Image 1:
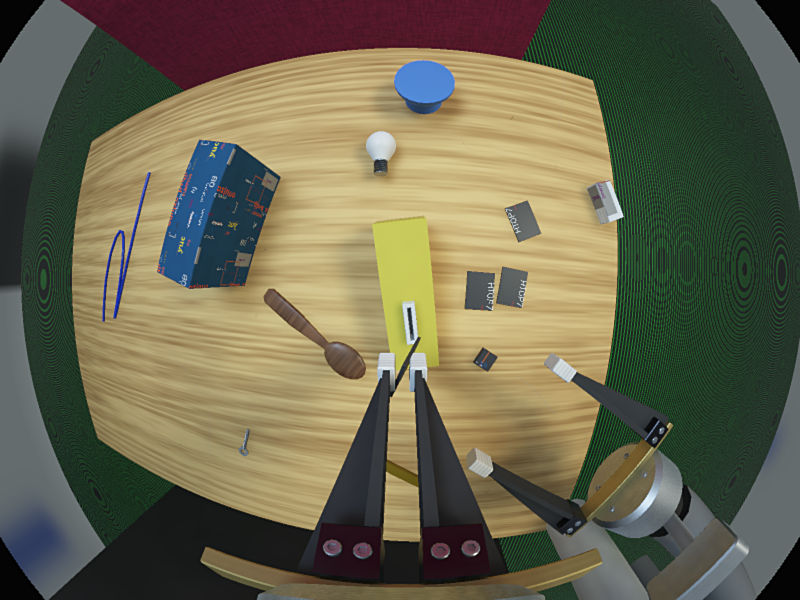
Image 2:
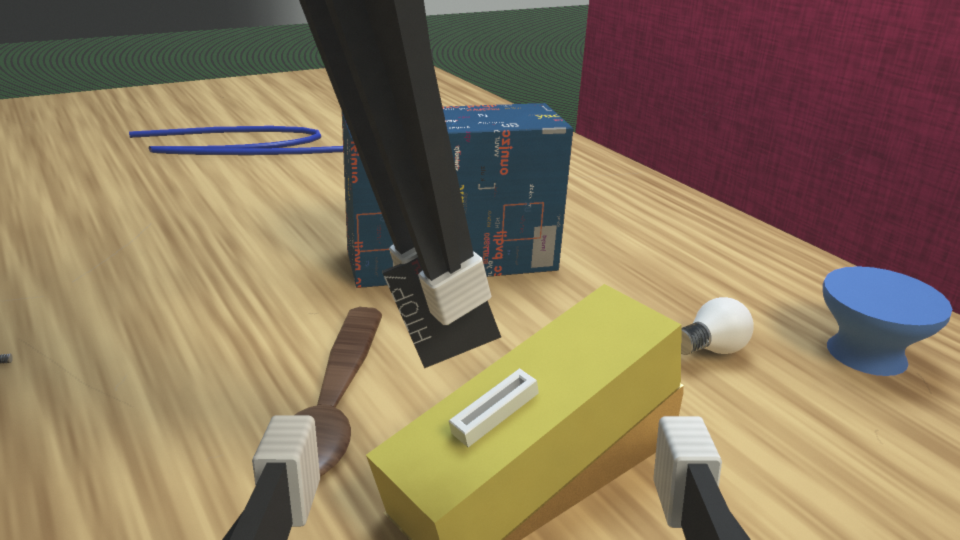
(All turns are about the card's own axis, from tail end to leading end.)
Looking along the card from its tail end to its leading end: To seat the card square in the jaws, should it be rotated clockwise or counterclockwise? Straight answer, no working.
Counterclockwise

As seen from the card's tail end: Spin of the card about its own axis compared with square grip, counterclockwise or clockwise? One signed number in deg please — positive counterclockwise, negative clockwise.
-20

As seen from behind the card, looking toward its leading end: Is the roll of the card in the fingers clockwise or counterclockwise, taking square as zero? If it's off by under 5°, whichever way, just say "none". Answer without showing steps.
Clockwise

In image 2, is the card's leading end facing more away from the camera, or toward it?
Away

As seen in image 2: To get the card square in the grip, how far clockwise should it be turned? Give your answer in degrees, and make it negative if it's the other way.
-20
